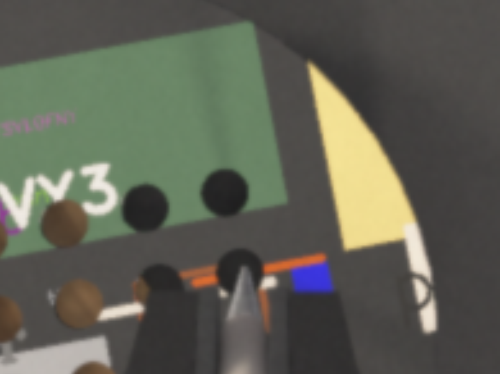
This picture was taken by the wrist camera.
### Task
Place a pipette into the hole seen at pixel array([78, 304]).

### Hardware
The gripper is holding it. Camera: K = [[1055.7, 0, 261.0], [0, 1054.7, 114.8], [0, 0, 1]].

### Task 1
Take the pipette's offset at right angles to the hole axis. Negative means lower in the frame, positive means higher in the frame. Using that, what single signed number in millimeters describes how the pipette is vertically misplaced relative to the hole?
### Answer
+5.6 mm
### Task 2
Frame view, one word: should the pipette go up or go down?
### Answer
down
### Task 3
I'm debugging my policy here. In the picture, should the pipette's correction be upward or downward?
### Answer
Downward
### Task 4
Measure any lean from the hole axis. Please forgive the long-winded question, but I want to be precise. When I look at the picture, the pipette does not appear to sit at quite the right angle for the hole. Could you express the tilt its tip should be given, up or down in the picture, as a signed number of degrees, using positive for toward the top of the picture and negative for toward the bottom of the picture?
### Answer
-16°
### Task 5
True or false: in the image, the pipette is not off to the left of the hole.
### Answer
True
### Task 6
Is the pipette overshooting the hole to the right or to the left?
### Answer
right
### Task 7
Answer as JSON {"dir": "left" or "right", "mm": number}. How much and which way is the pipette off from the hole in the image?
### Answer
{"dir": "right", "mm": 25.1}
